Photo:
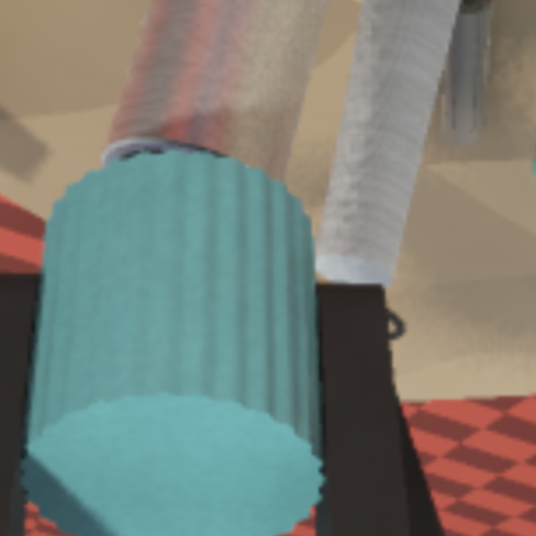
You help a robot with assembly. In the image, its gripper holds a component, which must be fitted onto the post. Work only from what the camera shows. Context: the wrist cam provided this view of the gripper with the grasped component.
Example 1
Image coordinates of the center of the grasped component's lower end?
[179, 239]
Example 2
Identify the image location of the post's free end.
[188, 185]
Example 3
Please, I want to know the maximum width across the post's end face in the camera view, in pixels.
184 px
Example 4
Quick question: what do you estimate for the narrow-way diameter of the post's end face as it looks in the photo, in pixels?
71 px
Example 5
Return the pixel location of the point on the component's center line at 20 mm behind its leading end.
[172, 471]
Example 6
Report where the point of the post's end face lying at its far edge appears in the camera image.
[179, 217]
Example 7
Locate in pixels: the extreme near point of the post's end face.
[198, 149]
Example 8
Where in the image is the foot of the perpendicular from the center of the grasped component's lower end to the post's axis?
[164, 272]
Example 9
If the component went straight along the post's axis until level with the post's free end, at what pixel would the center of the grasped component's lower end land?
[204, 148]
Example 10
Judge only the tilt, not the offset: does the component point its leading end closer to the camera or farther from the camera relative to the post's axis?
farther
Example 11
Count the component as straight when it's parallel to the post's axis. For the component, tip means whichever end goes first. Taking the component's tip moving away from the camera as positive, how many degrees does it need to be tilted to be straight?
-19°
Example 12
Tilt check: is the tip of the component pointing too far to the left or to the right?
left
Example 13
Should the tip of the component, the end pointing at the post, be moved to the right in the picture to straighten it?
Yes
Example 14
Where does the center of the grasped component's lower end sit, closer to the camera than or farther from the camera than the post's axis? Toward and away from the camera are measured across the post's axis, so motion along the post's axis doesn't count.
closer
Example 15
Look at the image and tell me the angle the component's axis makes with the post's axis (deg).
21°
